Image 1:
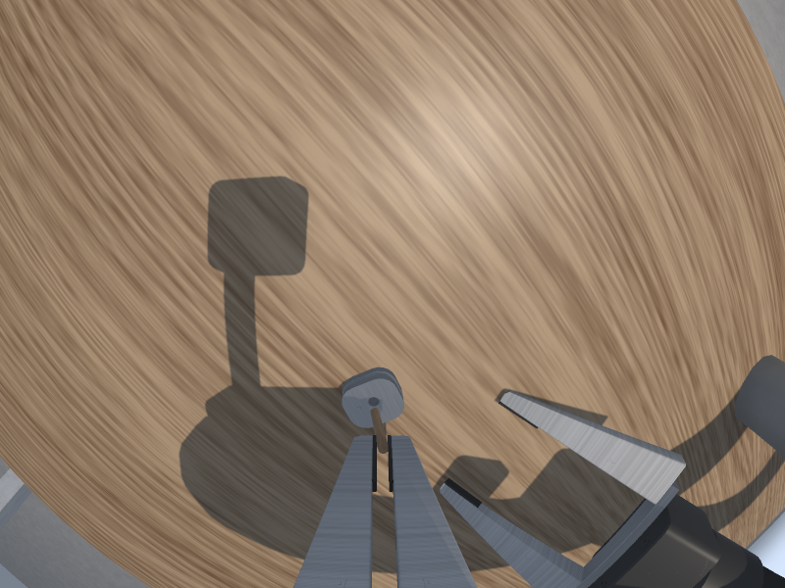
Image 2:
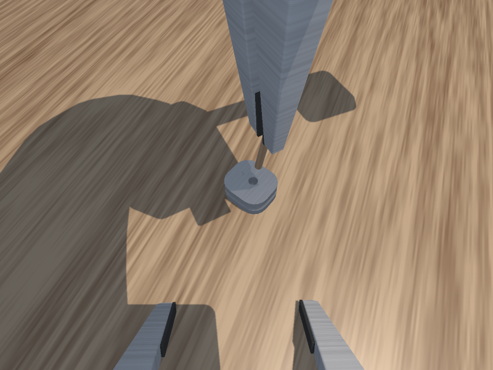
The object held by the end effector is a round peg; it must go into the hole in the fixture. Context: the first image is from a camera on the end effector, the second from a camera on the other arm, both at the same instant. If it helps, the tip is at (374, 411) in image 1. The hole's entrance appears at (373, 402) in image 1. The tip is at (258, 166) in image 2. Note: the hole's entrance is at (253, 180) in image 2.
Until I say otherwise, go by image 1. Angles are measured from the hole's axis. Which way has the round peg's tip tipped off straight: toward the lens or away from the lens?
Away from the lens, by 6.3°.

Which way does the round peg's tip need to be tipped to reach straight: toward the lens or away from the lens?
Toward the lens, by 6.3°.

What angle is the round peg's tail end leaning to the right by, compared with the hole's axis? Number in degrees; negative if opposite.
4.8

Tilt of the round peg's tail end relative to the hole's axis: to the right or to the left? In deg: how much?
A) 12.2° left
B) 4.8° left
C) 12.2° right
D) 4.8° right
D

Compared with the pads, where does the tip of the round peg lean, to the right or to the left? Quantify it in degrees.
6.5° left

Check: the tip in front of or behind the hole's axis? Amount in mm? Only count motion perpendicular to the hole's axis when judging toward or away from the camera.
3 mm in front
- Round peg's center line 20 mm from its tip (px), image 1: (379, 433)
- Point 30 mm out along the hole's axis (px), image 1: (375, 439)
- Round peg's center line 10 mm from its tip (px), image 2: (261, 155)
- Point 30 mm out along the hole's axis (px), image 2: (253, 147)
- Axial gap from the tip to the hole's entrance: 13 mm
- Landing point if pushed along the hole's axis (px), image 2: (257, 179)
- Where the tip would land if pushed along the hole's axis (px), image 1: (374, 397)
